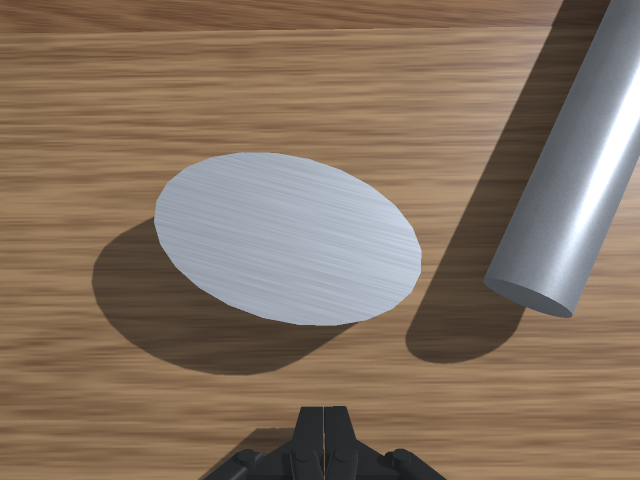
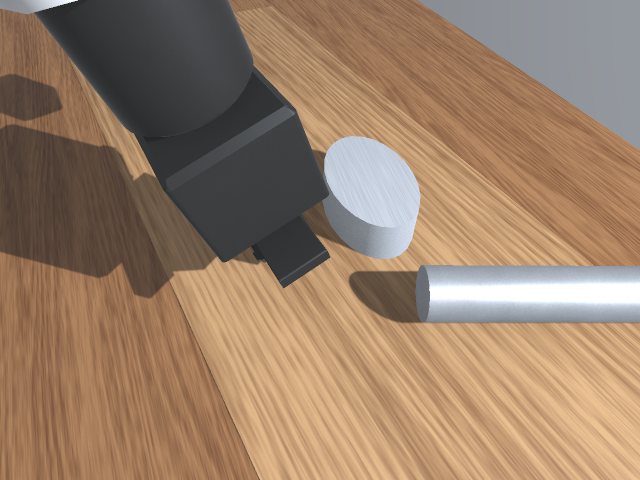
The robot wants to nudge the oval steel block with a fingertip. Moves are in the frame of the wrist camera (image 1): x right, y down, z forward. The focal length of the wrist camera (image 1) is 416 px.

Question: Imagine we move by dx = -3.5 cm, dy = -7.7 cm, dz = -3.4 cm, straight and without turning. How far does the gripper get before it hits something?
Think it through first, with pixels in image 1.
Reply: Path of the gripper's tip: [323, 437] to [184, 190]
Height above the table: 0.9 cm to 5.5 cm
Nothing is in the way.
Answer: All the way
